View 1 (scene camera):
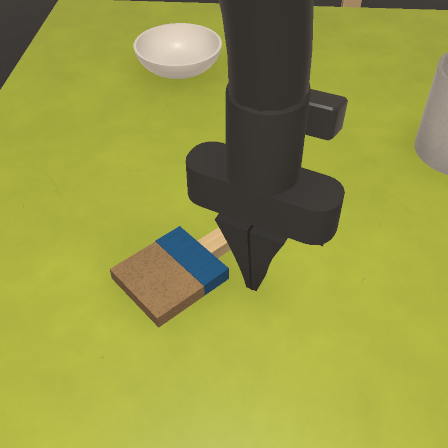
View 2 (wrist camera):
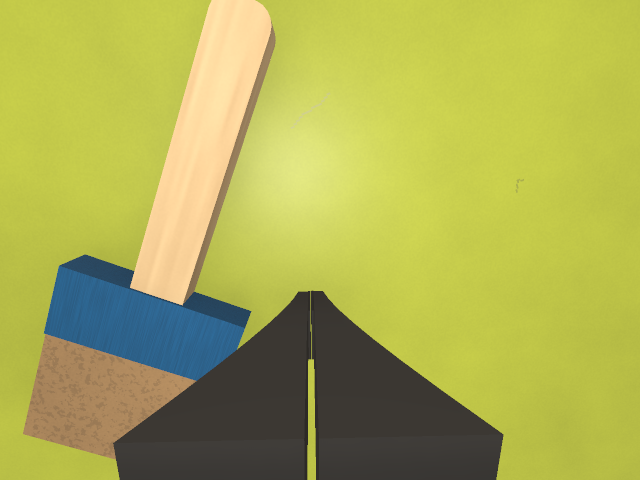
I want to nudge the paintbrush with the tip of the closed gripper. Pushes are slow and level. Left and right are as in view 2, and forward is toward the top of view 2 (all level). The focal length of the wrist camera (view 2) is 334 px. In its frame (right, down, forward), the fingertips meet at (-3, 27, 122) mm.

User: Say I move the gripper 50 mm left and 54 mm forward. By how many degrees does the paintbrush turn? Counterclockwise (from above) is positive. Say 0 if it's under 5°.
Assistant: 19

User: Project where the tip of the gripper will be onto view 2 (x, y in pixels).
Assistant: (154, 162)
